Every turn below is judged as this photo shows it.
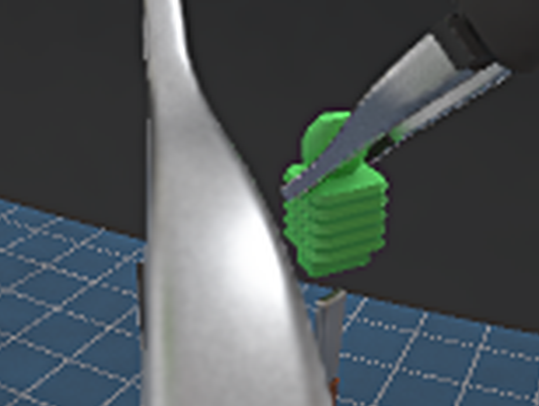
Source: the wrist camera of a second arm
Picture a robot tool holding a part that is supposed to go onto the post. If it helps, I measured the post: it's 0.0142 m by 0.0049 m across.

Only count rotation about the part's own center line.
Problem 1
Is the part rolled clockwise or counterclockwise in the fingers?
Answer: Clockwise
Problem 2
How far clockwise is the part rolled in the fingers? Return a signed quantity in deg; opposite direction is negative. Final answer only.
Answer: 25
